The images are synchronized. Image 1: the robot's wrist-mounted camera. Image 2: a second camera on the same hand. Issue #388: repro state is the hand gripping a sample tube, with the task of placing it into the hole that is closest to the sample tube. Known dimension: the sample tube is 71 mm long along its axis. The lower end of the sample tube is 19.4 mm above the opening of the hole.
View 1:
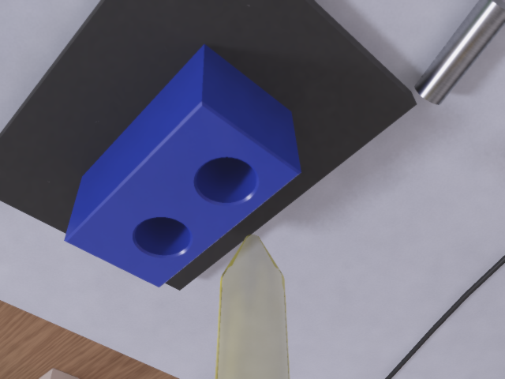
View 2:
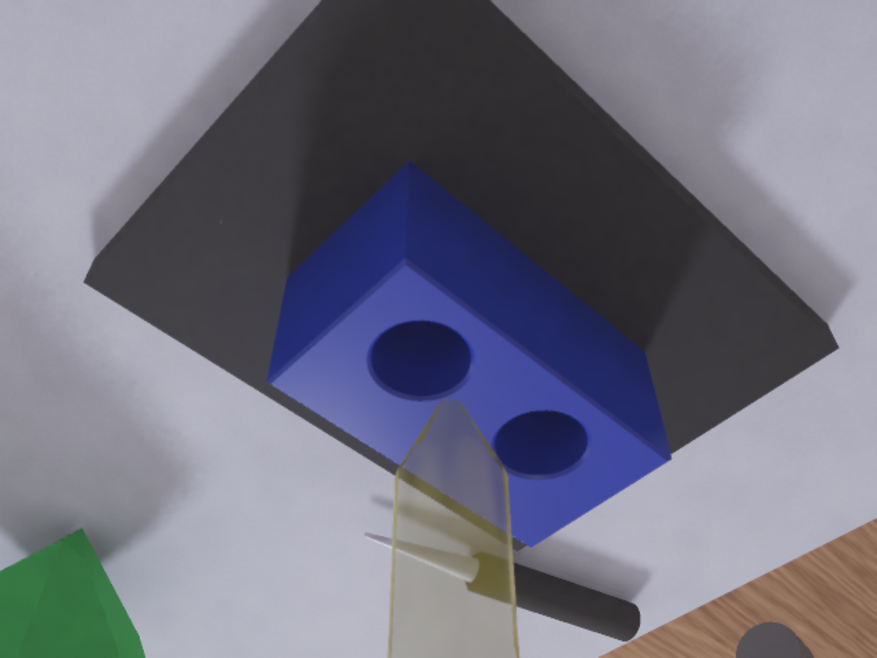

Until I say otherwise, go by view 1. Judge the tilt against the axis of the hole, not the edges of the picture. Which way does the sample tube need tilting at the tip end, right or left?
Left
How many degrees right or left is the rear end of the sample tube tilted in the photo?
2.3° left.
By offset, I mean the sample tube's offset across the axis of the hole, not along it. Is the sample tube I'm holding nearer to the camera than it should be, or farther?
It's farther than it should be.
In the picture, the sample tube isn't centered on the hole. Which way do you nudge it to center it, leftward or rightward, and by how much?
Leftward, 7.1 mm
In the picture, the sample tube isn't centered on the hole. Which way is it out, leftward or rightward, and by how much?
Rightward, 7.1 mm
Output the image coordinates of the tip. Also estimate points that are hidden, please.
[252, 239]
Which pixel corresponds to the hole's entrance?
[226, 182]
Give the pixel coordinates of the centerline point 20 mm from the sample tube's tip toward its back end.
[252, 295]
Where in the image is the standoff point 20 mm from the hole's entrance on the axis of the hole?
[226, 229]
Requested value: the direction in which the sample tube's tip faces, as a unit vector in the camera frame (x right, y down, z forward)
[0.00, -0.67, 0.75]
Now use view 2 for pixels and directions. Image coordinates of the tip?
[450, 408]
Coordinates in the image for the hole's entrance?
[420, 362]
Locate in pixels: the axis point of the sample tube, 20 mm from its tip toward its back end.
[451, 505]
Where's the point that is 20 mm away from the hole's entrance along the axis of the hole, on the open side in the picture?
[419, 440]
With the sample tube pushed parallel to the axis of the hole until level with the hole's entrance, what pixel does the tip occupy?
[449, 332]
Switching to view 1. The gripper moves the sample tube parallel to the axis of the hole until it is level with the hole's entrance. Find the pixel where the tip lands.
[249, 194]
